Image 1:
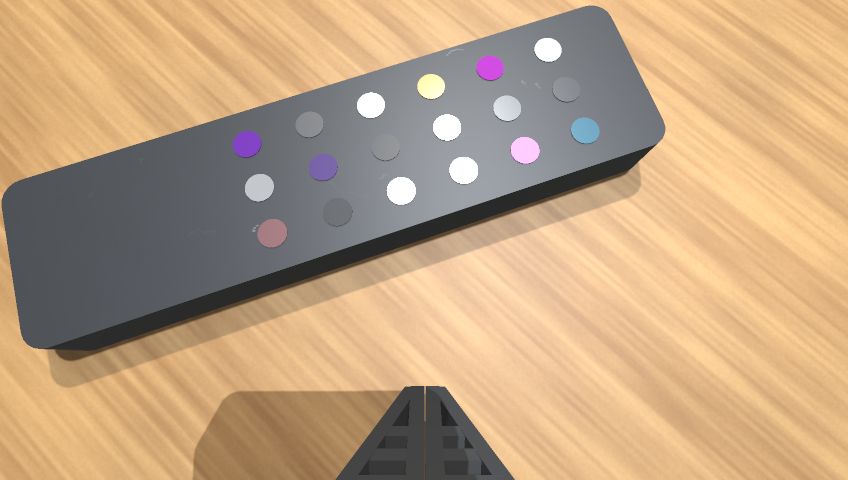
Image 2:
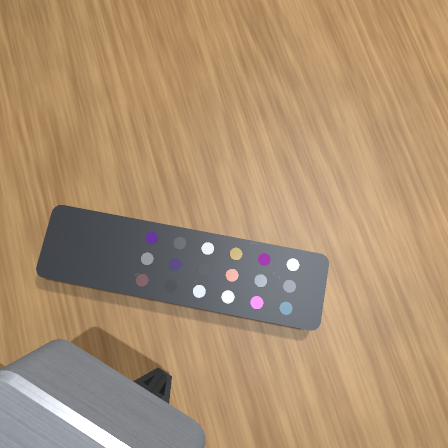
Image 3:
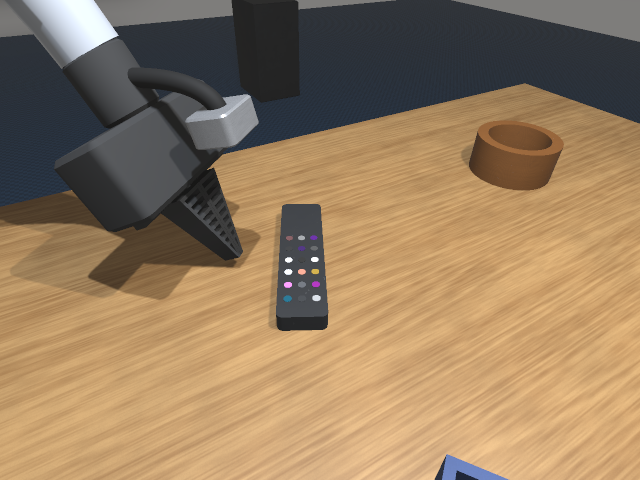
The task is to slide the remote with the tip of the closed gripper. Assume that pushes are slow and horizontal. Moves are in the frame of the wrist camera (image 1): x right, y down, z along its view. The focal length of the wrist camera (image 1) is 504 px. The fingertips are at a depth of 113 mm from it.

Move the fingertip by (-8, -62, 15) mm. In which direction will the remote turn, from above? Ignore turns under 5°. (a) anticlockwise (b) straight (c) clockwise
a

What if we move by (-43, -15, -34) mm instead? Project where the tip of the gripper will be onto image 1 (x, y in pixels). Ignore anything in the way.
(152, 406)

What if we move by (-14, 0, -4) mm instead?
(362, 428)
